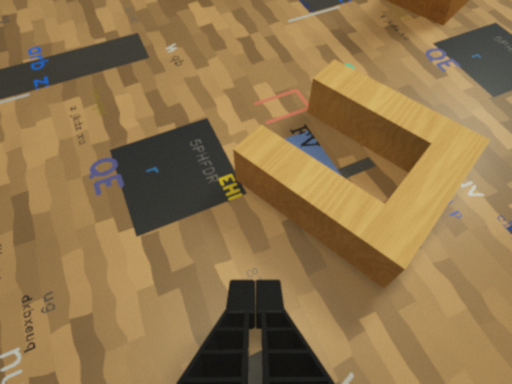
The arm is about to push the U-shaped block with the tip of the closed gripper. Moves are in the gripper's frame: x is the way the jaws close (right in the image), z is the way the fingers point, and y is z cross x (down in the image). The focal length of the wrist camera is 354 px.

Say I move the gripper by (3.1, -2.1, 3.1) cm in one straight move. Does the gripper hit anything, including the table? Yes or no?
Yes
